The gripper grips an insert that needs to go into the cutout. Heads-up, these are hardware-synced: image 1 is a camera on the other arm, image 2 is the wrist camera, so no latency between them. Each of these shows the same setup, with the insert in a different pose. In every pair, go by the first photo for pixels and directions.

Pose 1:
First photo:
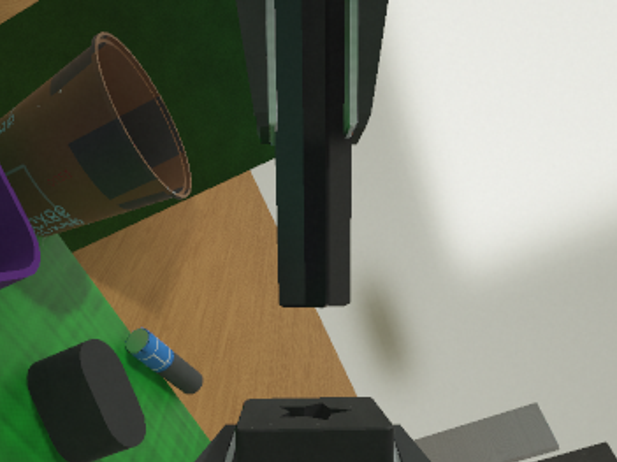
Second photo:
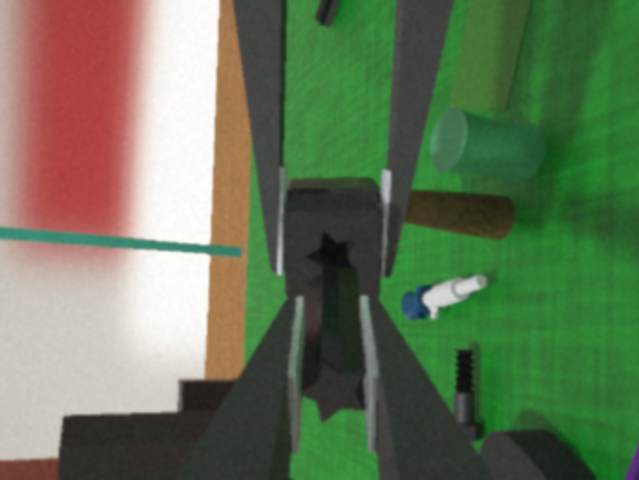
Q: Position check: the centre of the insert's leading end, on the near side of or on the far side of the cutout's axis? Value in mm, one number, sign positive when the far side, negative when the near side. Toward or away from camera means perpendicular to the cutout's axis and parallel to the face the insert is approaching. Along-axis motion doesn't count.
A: 0.0

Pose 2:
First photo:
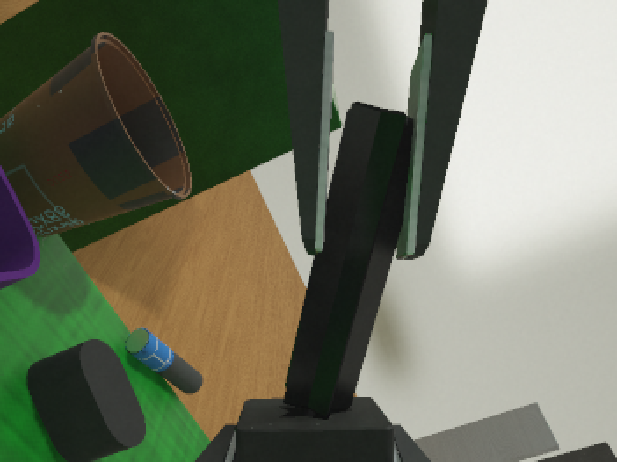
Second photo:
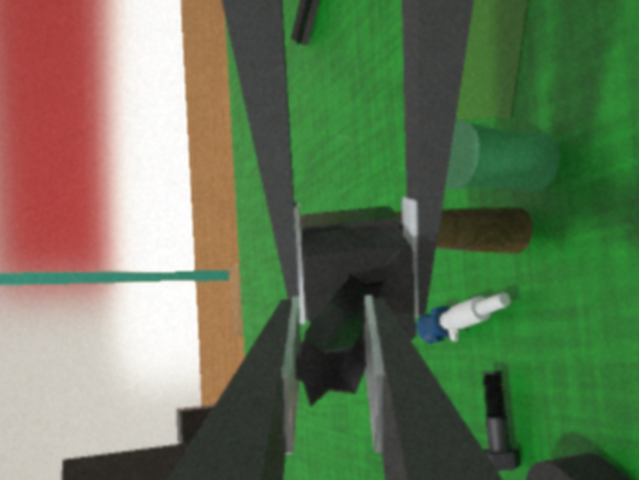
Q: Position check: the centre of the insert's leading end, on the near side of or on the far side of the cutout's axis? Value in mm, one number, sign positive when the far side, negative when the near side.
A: 0.0

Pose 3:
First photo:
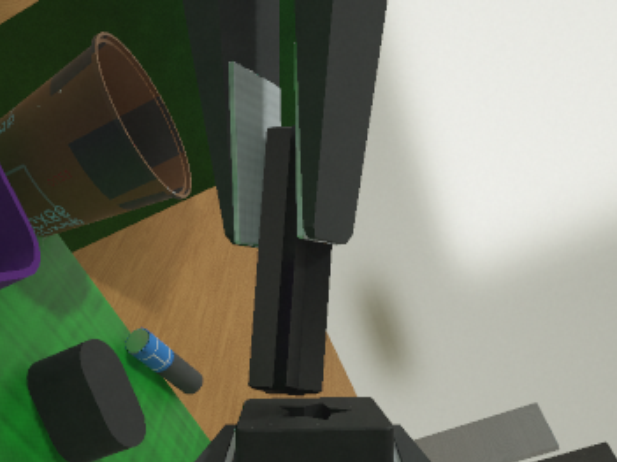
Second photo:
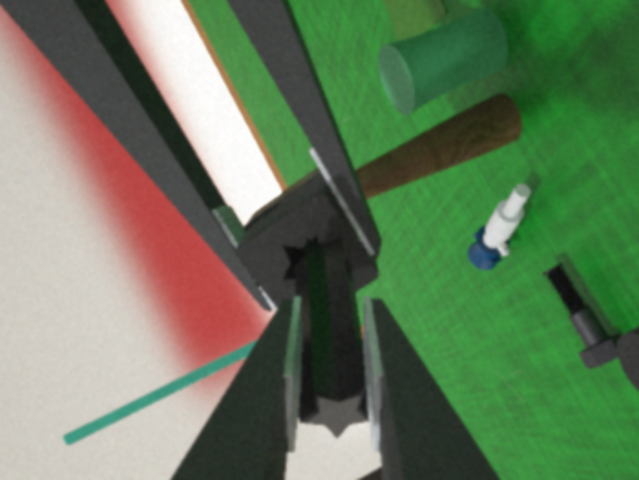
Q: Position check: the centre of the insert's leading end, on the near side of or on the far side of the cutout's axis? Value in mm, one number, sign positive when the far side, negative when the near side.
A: -0.3
